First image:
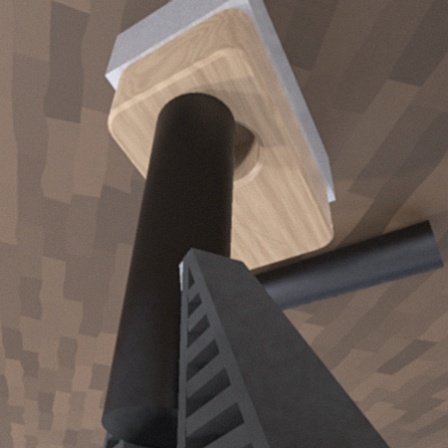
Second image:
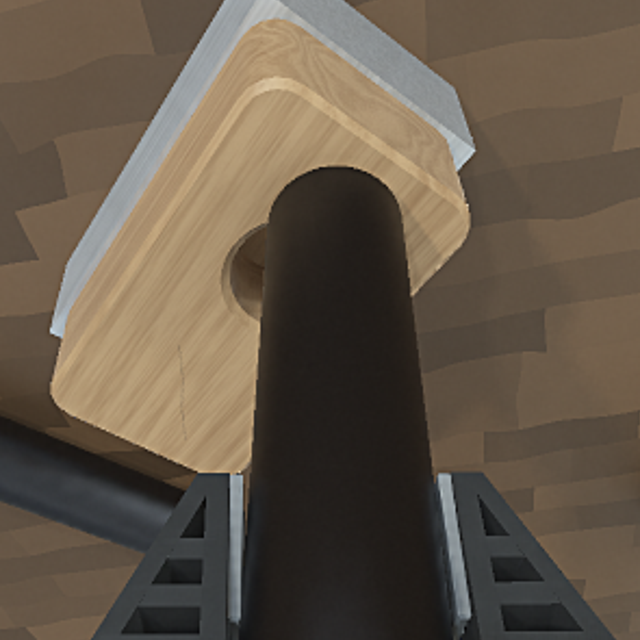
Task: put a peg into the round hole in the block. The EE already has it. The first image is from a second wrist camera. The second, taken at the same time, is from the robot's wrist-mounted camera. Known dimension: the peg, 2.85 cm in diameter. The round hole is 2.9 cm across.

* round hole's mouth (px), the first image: (221, 157)
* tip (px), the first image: (195, 128)
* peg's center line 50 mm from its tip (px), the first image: (184, 231)
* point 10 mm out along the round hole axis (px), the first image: (220, 174)
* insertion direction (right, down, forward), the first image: [0.11, -0.79, 0.60]
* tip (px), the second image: (334, 229)
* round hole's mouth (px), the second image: (293, 283)
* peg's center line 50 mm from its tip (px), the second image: (338, 387)
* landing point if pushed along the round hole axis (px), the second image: (334, 223)
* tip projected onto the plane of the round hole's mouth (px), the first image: (195, 124)
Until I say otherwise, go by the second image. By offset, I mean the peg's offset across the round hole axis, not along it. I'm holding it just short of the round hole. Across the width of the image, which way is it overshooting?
To the right.
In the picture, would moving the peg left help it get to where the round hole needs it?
Yes
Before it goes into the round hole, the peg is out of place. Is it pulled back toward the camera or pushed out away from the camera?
Pulled back
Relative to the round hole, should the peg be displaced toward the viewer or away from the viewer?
Away from the viewer
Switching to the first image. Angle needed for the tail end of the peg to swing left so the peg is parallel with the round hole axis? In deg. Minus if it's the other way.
-1
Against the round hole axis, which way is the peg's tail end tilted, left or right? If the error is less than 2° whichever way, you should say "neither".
neither
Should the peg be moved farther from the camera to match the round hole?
Yes
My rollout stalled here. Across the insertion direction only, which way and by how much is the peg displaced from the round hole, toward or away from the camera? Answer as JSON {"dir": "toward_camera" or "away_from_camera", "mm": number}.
{"dir": "toward_camera", "mm": 13.9}
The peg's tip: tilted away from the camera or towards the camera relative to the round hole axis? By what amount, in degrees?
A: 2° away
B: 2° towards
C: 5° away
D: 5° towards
B
